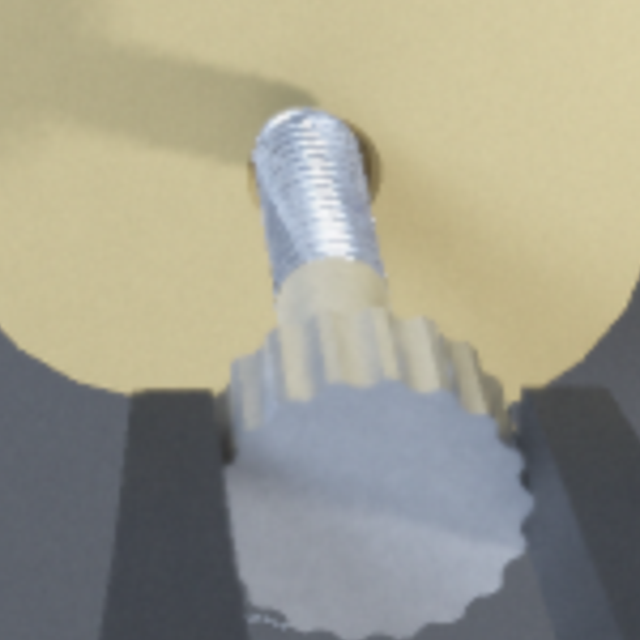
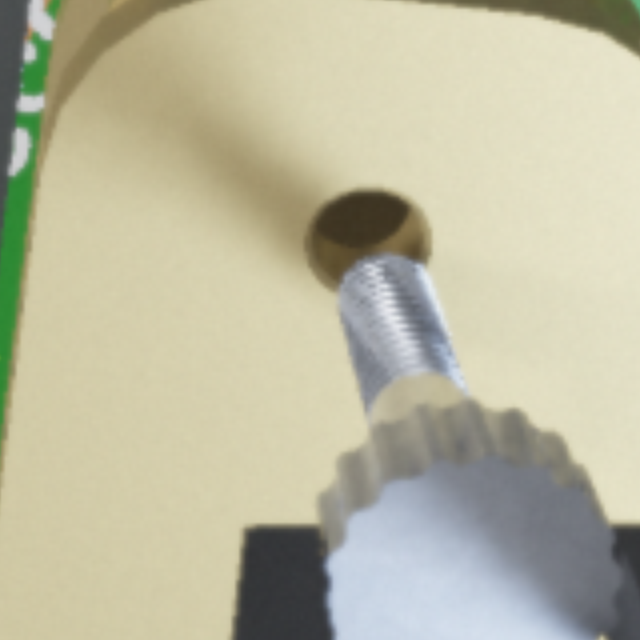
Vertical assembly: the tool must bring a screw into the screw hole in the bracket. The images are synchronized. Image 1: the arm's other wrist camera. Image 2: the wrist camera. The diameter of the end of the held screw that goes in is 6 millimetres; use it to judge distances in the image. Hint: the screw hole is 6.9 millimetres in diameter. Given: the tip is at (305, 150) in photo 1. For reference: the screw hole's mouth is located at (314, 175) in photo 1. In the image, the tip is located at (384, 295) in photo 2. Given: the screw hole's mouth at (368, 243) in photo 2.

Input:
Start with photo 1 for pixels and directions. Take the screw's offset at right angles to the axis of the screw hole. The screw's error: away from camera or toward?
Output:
Toward the camera.
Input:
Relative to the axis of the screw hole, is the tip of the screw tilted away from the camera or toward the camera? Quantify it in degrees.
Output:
2° toward
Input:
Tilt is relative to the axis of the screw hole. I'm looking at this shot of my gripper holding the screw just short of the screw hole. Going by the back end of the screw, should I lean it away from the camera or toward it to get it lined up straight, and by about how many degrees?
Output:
Toward the camera, 2°
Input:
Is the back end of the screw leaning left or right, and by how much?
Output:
Left, 2°
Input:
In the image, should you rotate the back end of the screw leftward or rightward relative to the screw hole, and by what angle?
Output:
Rightward, 2°
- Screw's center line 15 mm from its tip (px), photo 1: (335, 319)
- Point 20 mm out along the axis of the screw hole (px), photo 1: (369, 395)
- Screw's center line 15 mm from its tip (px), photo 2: (425, 432)
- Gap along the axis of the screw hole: 1.6 mm
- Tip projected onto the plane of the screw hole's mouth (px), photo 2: (380, 281)
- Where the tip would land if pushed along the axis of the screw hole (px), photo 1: (301, 135)
